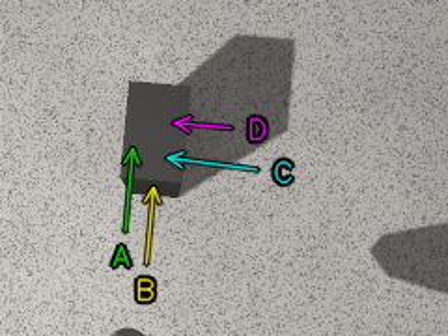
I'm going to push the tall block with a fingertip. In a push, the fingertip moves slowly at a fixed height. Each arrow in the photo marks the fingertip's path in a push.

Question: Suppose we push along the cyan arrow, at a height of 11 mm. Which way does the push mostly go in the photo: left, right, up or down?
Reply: left

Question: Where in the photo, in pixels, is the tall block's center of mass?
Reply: (156, 146)

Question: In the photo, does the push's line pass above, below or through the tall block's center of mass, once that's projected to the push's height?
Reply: Through it

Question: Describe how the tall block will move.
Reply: It slides along with almost no turn.
